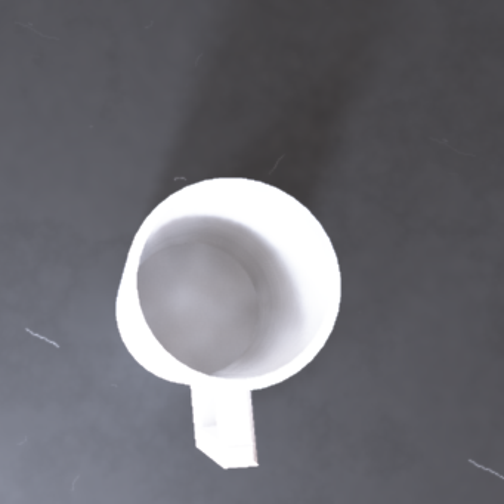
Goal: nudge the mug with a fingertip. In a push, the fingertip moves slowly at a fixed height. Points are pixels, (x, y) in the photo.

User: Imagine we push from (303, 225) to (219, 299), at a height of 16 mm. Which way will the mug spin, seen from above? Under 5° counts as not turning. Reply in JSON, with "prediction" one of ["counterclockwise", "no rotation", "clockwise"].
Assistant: {"prediction": "no rotation"}
